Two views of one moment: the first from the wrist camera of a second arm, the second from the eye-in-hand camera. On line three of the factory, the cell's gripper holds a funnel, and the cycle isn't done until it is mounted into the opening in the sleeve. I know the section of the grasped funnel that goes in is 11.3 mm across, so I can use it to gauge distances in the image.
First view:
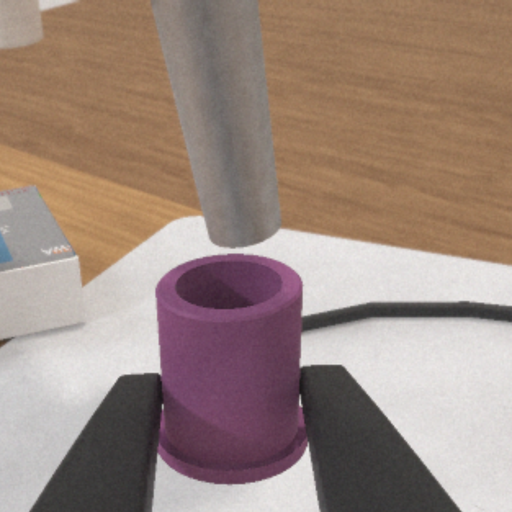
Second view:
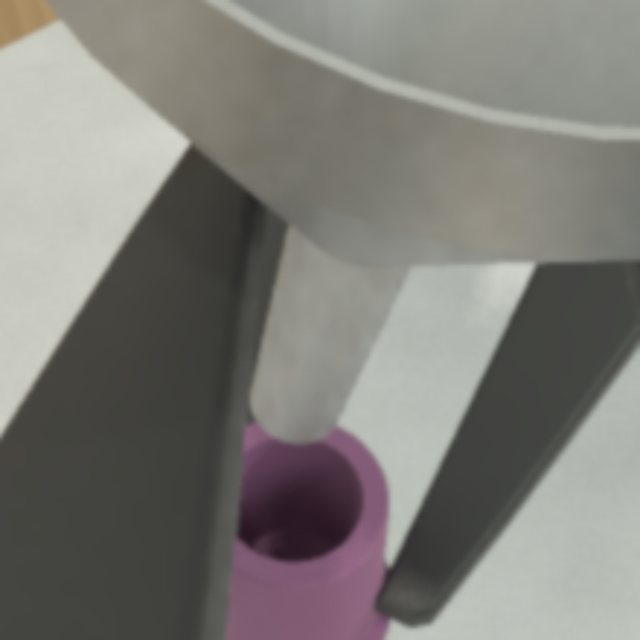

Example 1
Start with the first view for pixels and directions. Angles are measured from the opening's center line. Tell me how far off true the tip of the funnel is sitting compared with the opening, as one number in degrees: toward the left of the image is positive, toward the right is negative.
-9°
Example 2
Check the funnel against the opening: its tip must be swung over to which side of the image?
Left
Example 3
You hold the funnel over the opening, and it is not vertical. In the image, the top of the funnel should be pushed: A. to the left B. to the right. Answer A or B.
B
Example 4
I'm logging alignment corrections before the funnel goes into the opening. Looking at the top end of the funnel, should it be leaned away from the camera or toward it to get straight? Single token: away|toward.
away
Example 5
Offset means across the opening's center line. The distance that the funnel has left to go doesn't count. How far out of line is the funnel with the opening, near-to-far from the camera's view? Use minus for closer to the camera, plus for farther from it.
-4.9 mm
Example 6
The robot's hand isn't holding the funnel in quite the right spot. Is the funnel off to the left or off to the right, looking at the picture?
It's off to the right.
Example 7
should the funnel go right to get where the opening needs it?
no
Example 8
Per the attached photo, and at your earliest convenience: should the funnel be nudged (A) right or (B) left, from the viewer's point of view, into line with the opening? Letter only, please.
B
